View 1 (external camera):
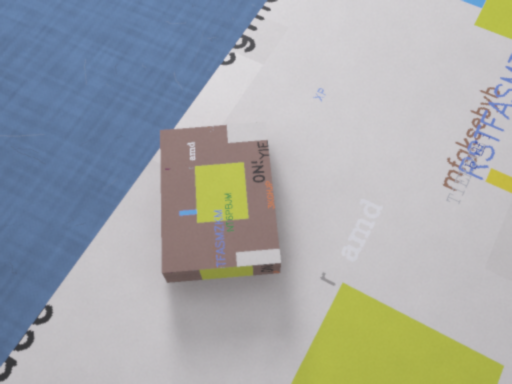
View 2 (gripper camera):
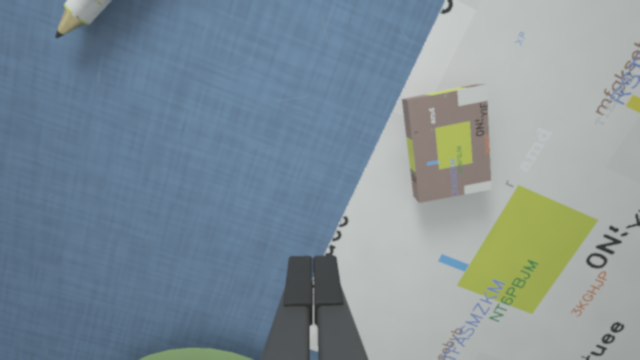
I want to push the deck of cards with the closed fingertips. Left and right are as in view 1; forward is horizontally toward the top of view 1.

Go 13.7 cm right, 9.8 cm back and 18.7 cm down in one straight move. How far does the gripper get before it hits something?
About 24.0 cm
